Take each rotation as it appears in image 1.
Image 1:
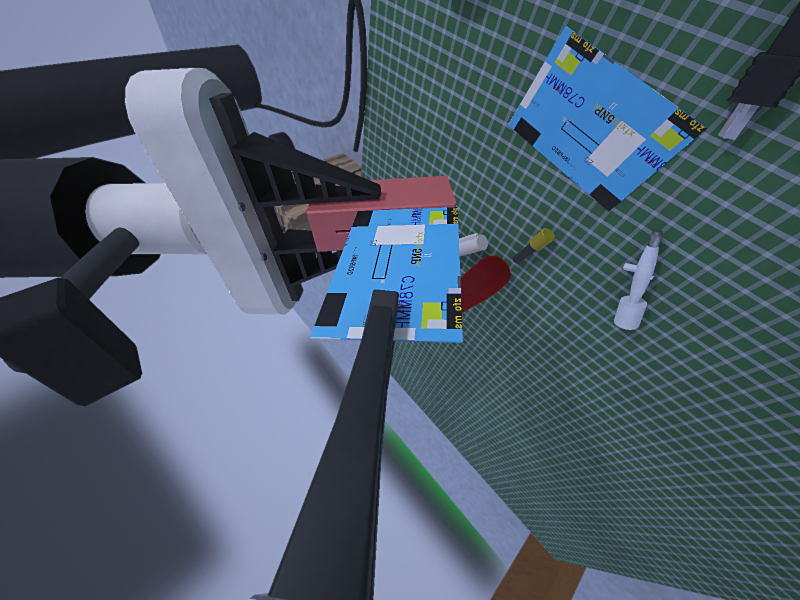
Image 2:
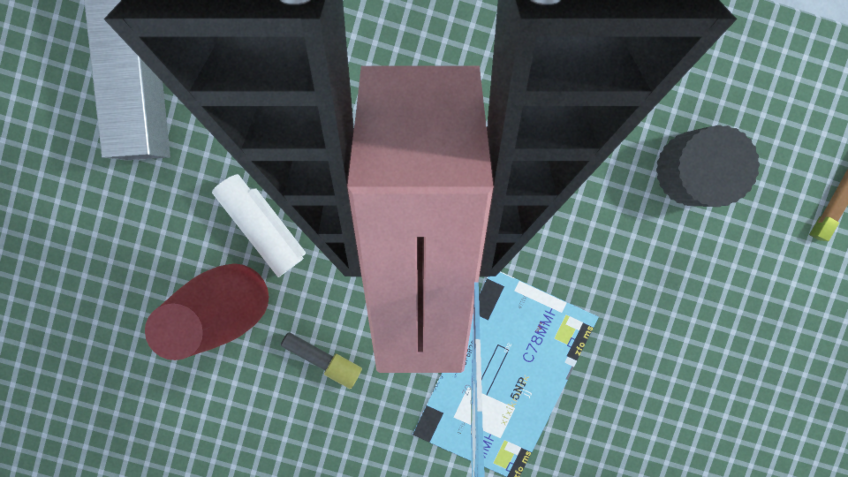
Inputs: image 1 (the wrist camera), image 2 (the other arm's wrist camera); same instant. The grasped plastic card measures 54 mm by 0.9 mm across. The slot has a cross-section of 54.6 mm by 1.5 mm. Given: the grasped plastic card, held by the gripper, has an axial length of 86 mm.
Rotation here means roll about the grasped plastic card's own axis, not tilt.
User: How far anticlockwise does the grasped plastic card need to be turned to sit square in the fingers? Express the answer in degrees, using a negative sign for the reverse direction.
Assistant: -7.8

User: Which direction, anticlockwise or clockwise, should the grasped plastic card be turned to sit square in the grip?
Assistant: Clockwise
